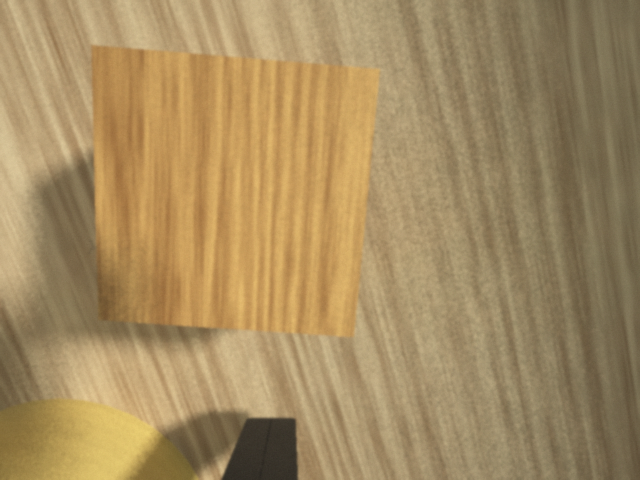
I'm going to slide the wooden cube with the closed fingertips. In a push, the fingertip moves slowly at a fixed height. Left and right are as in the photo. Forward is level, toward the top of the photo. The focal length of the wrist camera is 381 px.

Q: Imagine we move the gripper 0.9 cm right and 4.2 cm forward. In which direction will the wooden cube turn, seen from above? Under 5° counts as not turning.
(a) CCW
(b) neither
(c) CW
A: a

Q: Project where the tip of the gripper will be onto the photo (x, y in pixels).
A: (306, 259)

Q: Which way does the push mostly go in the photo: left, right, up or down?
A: up

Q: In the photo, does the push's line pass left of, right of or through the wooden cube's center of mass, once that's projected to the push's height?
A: Right of it
